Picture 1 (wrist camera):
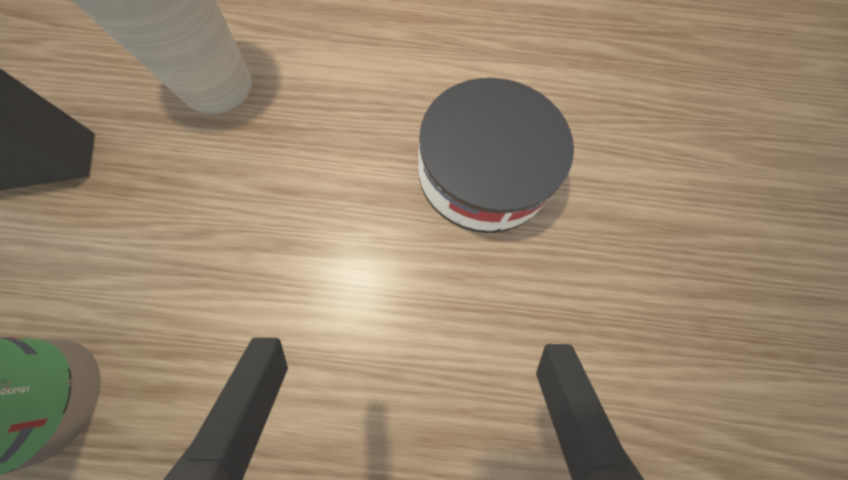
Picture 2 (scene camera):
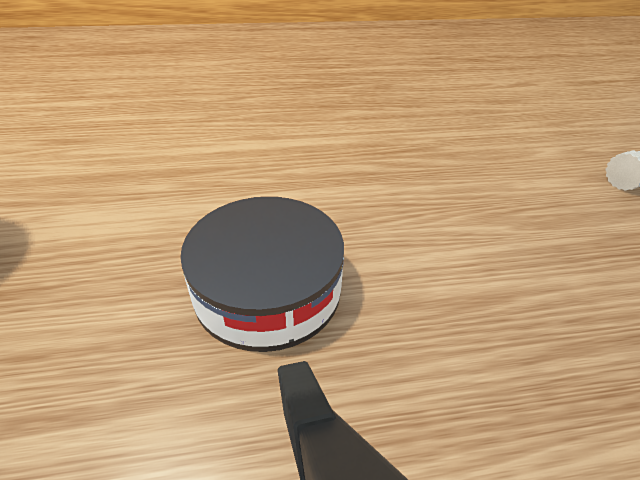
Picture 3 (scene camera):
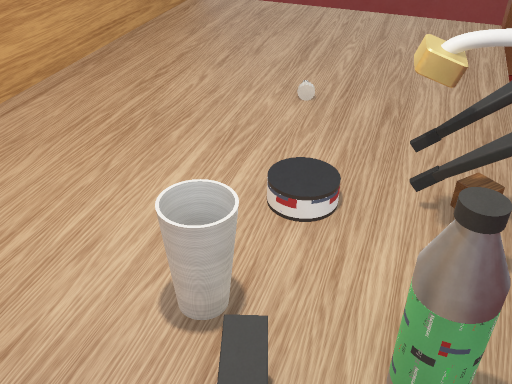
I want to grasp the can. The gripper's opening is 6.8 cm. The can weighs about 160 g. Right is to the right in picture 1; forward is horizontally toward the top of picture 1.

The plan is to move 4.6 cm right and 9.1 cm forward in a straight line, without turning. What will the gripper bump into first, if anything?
Nothing
